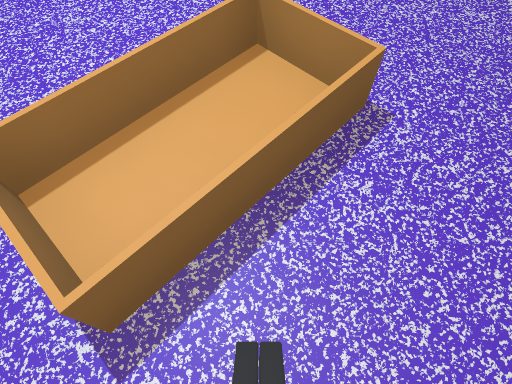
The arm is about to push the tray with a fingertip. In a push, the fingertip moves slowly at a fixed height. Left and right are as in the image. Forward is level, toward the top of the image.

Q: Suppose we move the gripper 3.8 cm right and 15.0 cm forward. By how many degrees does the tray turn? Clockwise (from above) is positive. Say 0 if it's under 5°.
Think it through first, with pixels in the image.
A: The push goes from (258, 360) to (319, 86).
In the image, it goes mostly up.
The center of mass is at (200, 131). Projected to the push's height, it's at (195, 111).
The push's line passes right of the center of mass.
Pushing up, right of the center of mass, turns it counterclockwise.
Answer: -11
